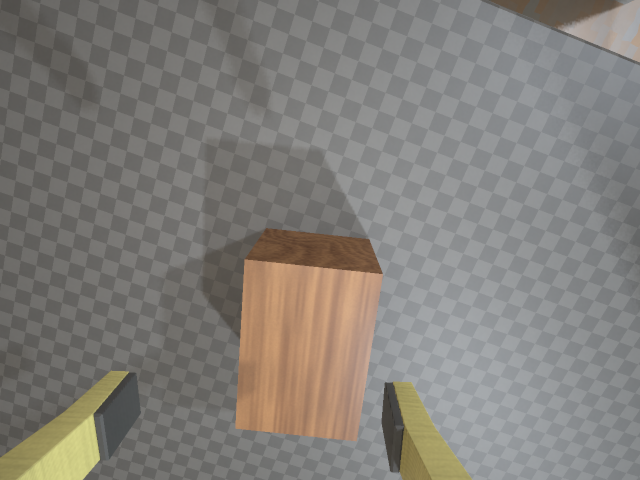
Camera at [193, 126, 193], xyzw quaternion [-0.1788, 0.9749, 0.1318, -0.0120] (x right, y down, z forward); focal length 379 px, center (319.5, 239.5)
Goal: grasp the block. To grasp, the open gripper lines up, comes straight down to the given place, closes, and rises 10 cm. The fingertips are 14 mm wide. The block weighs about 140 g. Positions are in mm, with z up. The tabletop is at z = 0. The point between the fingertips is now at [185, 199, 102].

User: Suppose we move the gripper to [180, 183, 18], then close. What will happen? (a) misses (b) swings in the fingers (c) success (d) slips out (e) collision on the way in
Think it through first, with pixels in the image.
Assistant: Open fingertips: [242, 257] and [383, 262]
Their height above the table: 18 mm
Way in: clear.
The fingers overlap it by 35 mm from their tips.
Width at the pads: 55 mm
Once gripped, the pads press on it head-on.
Weight: about 140 g
Center of mass: [307, 326], 32 mm horizontally from the middle of where it's gripped
The pads can hold that.
Answer: c

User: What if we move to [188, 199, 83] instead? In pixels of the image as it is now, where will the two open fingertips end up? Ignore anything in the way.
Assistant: [158, 353] and [367, 361]

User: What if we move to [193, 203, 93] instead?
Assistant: [128, 374] and [352, 383]

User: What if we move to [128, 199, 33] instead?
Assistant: [329, 336] and [477, 341]

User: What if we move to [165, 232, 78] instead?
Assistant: [203, 439] and [389, 446]

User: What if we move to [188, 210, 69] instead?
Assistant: [168, 356] and [353, 363]

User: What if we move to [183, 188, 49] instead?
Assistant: [214, 288] and [382, 294]

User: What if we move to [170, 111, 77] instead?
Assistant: [301, 111] and [540, 117]
